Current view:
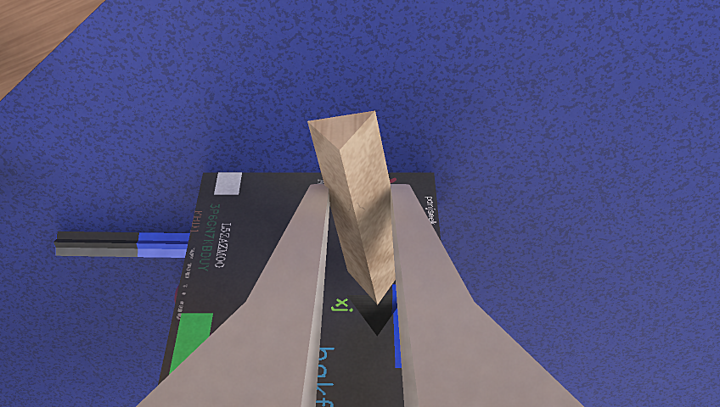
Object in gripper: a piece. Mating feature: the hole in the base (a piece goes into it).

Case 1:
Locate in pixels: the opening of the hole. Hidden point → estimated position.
x=376, y=308
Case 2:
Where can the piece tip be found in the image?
x=377, y=279
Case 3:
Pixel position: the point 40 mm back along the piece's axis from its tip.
x=344, y=141
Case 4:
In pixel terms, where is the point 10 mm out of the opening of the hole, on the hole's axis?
x=377, y=281
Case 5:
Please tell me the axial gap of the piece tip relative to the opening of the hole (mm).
10.6 mm
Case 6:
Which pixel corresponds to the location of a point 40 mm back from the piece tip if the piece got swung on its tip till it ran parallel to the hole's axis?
x=380, y=148
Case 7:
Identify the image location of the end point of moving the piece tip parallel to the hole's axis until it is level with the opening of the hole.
x=376, y=308
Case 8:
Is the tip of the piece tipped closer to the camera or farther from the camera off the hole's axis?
Closer
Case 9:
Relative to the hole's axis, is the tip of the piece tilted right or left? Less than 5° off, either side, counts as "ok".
Right
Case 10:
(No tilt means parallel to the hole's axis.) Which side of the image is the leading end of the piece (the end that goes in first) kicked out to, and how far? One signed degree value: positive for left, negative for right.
-11°
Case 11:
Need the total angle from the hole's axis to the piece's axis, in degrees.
12°
